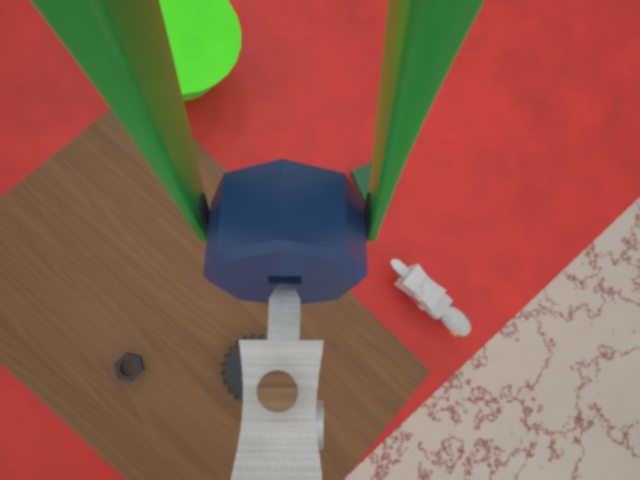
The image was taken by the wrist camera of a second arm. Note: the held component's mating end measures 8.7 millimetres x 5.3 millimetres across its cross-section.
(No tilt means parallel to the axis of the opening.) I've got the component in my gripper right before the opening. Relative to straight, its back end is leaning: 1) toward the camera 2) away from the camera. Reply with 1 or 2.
2

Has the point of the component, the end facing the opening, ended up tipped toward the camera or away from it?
Toward the camera

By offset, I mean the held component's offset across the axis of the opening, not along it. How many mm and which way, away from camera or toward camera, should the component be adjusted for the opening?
2.6 mm toward the camera.

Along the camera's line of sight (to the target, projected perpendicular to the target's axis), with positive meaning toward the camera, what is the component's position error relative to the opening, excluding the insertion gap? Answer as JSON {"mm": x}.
{"mm": -2.6}
